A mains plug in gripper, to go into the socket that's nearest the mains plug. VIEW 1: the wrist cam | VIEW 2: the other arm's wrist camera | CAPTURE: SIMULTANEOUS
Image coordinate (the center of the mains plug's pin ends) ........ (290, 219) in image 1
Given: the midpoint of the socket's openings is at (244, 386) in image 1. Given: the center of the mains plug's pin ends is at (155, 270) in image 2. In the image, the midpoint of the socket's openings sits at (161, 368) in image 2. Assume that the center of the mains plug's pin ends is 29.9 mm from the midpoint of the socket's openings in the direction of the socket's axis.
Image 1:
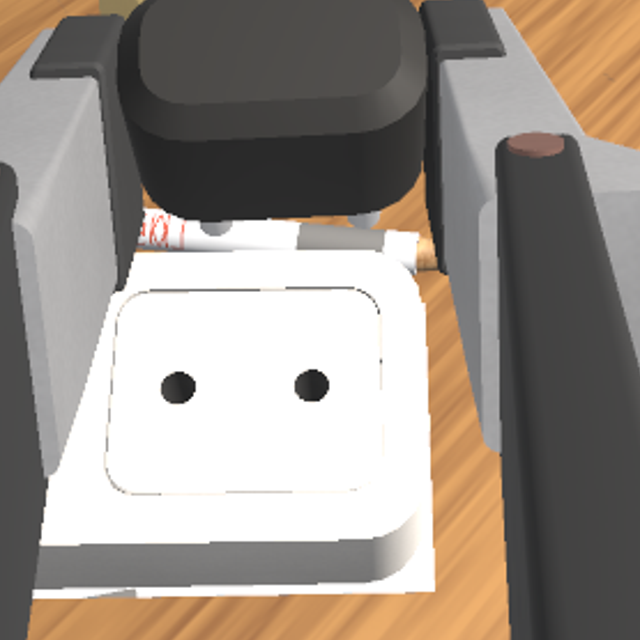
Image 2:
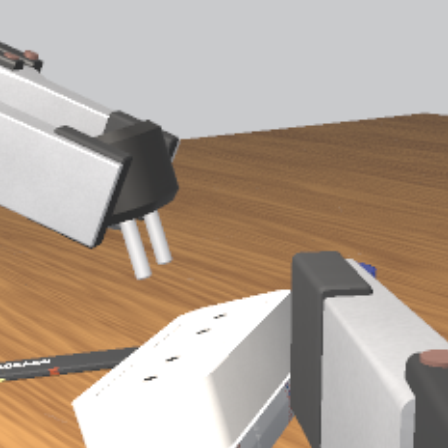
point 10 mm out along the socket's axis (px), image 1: (239, 358)
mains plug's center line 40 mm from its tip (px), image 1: (270, 42)
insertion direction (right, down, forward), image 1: [0.00, 0.52, 0.85]
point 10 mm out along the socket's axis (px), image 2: (151, 336)
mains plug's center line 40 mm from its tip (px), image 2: (112, 131)
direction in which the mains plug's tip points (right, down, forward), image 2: [0.30, 0.93, 0.20]
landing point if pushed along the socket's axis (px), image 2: (185, 369)
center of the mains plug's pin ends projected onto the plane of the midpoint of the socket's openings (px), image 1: (300, 317)
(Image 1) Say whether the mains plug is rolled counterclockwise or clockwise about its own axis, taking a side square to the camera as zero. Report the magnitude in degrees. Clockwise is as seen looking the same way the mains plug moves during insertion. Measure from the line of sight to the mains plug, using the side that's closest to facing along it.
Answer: clockwise, 4.0°
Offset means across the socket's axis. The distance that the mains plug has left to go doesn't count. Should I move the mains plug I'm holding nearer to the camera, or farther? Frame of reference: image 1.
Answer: I should move it nearer.
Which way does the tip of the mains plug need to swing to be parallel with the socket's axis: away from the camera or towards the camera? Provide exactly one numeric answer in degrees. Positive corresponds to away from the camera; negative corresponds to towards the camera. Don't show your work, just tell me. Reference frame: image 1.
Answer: 0.0
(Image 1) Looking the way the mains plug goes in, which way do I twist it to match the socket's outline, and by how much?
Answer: Clockwise, 2.3°
